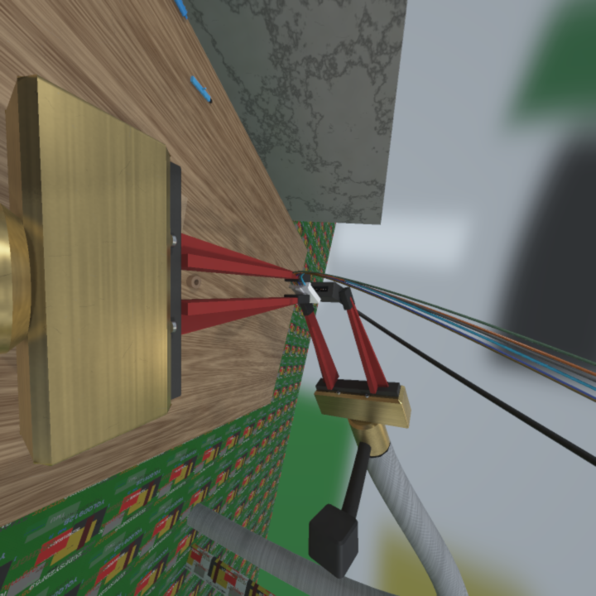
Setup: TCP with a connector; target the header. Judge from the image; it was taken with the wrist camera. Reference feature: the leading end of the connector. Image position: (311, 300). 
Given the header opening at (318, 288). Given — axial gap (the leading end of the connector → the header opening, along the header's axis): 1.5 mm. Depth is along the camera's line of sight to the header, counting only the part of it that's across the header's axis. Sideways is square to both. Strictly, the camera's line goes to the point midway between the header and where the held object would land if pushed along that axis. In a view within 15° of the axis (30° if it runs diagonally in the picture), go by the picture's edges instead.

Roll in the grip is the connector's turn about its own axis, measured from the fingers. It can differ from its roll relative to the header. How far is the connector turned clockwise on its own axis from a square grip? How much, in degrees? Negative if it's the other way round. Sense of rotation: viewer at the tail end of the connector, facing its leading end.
0

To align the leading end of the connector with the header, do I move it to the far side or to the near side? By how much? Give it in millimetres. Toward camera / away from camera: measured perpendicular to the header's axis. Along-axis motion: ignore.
near side, 0.9 mm

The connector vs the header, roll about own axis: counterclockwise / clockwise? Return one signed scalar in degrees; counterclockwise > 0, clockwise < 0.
-1

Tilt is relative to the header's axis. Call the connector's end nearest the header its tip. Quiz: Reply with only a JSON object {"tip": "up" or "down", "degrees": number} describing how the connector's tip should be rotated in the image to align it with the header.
{"tip": "up", "degrees": 18}

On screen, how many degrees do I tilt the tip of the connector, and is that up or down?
18°, up

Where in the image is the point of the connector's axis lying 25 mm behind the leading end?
(300, 286)

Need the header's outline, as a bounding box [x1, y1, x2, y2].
[310, 285, 328, 291]

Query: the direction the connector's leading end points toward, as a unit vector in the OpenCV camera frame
[0.43, 0.49, 0.76]

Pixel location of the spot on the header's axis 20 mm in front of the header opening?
(308, 283)

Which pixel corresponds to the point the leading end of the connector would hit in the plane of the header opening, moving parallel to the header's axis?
(312, 301)
